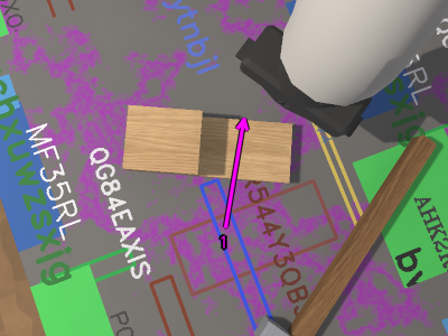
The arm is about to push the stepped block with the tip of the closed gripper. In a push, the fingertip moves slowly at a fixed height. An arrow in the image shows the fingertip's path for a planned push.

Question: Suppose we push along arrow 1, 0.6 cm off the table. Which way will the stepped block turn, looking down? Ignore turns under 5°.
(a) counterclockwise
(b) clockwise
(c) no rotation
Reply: a
